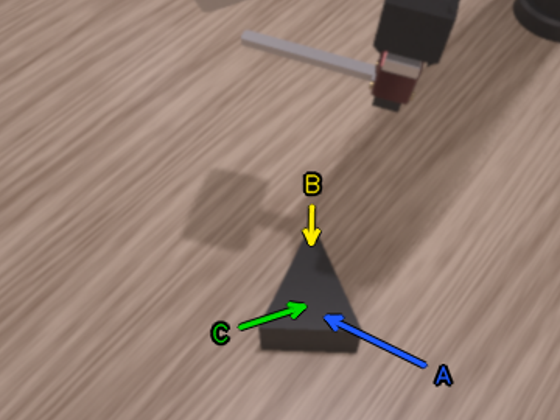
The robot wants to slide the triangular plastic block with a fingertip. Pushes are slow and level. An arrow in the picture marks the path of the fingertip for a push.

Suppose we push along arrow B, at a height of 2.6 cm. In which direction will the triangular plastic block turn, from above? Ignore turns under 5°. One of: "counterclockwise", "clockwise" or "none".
none

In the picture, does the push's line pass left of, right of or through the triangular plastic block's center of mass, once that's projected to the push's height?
Through it

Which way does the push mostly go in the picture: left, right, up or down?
down

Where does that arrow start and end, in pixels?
From (312, 206) to (311, 243)
